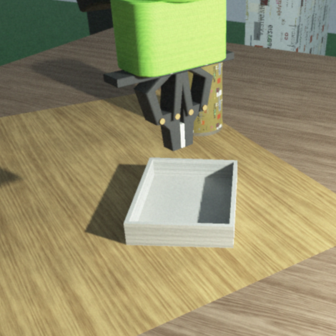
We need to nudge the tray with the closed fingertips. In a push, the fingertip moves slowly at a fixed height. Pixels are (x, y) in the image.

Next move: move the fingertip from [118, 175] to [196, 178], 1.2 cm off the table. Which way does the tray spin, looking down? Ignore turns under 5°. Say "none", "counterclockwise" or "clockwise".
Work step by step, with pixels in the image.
In the image, it goes mostly right.
The center of mass is at [187, 202].
The push's line passes above the center of mass.
Pushing right, above the center of mass, turns it clockwise.
Answer: clockwise
